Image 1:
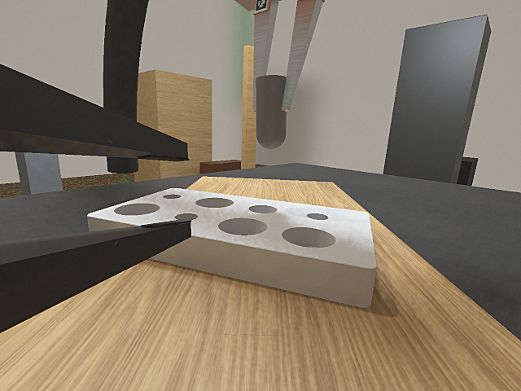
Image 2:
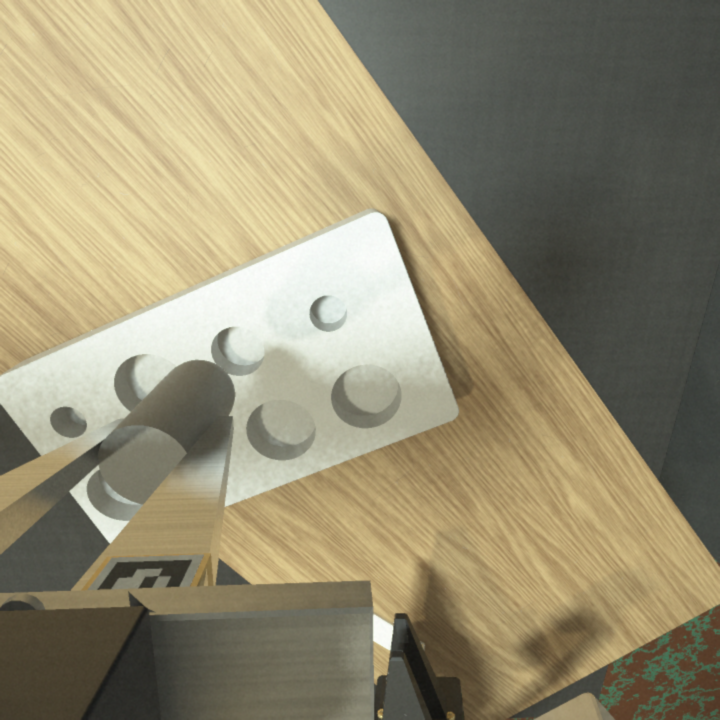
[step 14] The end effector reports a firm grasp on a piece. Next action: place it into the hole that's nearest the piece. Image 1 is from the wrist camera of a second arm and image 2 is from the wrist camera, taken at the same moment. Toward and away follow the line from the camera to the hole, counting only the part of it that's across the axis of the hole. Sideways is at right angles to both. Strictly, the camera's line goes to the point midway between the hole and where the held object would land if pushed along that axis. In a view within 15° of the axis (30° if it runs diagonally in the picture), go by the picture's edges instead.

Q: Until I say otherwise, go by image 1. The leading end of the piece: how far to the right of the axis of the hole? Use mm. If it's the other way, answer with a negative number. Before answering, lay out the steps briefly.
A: Tip at (270, 149), hole at (262, 209)
Gap along the axis ≈ 55.9 mm
Pushed straight in, it lands at (267, 207)
Its miss has a component of 5.0 px right
Scale that way ≈ 1.04 px/mm
Offset = 5.0 / 1.04 = 4.8 mm
Final answer: 4.8
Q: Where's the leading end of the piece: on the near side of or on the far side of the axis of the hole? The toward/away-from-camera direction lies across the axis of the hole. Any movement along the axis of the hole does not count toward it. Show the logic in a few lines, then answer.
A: Image 1: tip at (270, 149), hole at (262, 209)
Image 2: tip at (209, 381), hole at (237, 351)
Let g be the gap along the axis, d the offset away from image 1's camera, and s the offset to the right in image 1
s ≈ 4.8 mm
In image 1 it looks 55.5 mm out along the axis: 0.96 g + 0.29 d = 55.5
In image 2 it looks -4.6 mm across the axis (right is positive): -0.94 d + 0.35 s = -4.6
Solving: g = 55.8 mm, d = 6.7 mm
Final answer: far side
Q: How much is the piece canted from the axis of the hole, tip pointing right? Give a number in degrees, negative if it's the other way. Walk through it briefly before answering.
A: Tip at (270, 149)
50 mm back along its center line: (271, 91)
If it were straight, that would be at (273, 91)
The difference has a component of 2.7 px left
At about 1.14 px/mm, that's 2.7 / 1.14 = 2.4 mm
Its tail end leans asin(2.4 / 50) = 3° that way, so its tip points right
Final answer: 3
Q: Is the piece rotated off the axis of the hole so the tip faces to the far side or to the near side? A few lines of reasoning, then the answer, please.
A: If it were straight, the piece would be seen about 86° from end-on
It's seen about 88° from end-on
Its tail end leans 88 - 86 = 2° to the far side, so its tip points to the near side
Final answer: near side
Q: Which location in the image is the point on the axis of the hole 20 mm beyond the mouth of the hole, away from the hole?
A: (263, 188)
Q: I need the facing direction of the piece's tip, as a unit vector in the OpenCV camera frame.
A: [0.01, 0.98, 0.21]
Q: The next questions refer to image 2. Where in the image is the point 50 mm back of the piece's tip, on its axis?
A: (160, 446)
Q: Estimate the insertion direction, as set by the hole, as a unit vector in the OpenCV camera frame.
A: [-0.04, -0.37, 0.93]
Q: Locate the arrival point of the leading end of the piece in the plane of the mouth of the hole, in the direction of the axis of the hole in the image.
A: (235, 336)
